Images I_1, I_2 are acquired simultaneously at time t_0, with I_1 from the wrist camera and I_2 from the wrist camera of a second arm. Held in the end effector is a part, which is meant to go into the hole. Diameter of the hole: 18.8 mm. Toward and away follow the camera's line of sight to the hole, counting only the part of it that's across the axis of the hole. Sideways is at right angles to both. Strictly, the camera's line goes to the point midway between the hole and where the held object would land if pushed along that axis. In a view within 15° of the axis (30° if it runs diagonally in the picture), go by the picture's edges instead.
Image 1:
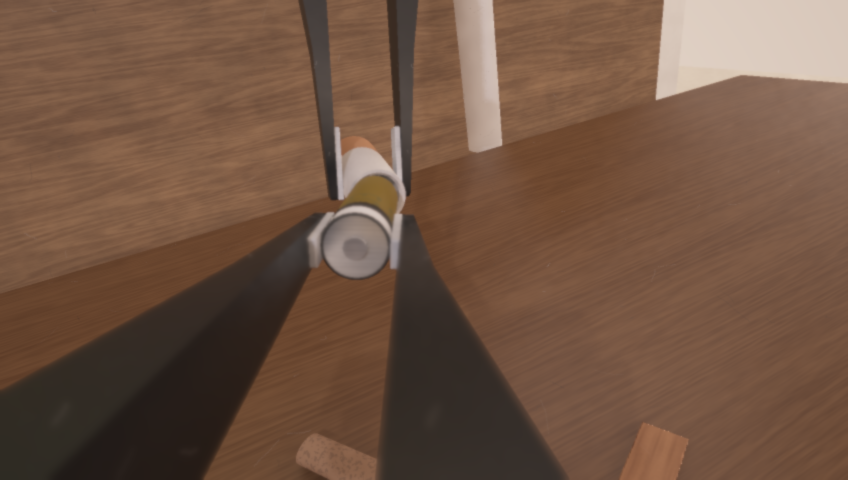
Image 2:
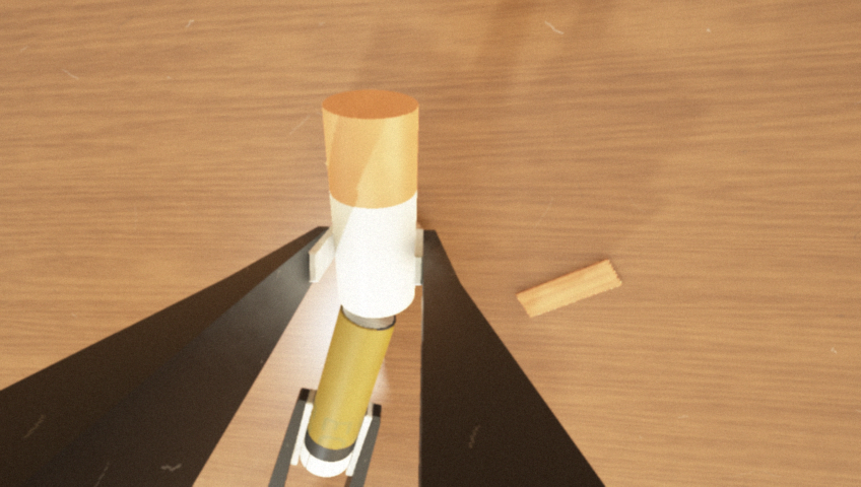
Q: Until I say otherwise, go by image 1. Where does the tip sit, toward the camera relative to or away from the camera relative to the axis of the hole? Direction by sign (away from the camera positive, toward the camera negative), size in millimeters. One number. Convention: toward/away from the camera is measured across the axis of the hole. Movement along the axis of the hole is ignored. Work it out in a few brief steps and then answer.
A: Image 1: tip at [374, 199], hole at [377, 197]
Image 2: tip at [368, 312], hole at [376, 292]
Let g be the gap along the axis, d the offset away from image 1's camera, and s the offset to the right in image 1
s ≈ -1.3 mm
In image 1 it looks -0.2 mm out along the axis: 0.38 g + 0.92 d + 0.01 s = -0.2
In image 2 it looks 6.1 mm out along the axis: 0.78 g - 0.51 d + 0.37 s = 6.1
Solving: g = 6.5 mm, d = -2.9 mm
Answer: -2.9
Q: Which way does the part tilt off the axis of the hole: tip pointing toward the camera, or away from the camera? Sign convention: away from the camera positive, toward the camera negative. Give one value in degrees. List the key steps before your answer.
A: Tip at [374, 199]
50 mm back along its center line: [361, 232]
If it were straight, that would be at [407, 255]
The difference has a component of 39.5 px toward the camera
At about 3.04 px/mm, that's 39.5 / 3.04 = 13.0 mm
Its tail end leans asin(13.0 / 50) = 15° that way, so its tip points away from the camera
Answer: 15
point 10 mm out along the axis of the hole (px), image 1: [382, 206]
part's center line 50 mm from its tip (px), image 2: [334, 426]
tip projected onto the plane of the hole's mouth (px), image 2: [368, 295]
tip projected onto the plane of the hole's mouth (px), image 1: [371, 193]
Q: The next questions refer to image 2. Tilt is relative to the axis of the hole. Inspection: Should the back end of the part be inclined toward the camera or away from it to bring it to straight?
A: The back end should be inclined 7° away from the camera.
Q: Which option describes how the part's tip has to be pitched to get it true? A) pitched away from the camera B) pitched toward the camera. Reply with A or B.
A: B
